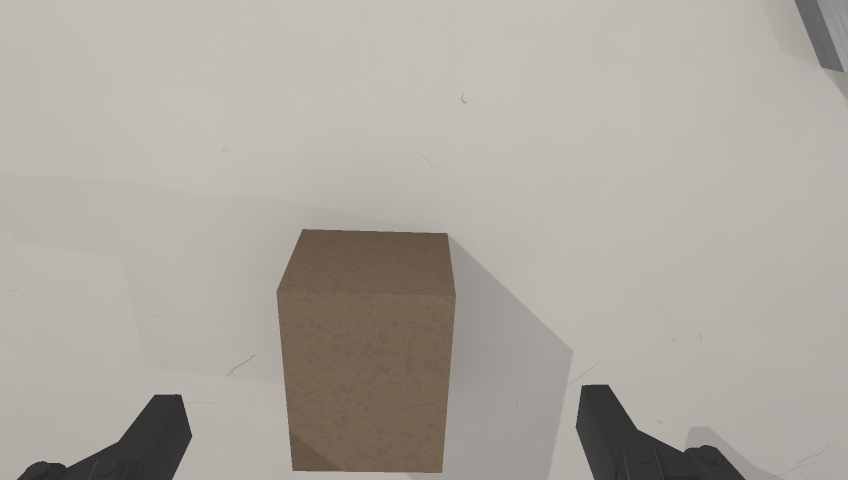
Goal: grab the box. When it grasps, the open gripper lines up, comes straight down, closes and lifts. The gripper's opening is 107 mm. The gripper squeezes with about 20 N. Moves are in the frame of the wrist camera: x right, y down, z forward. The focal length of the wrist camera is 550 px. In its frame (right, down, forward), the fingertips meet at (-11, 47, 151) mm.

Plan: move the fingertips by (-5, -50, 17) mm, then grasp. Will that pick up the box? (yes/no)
no
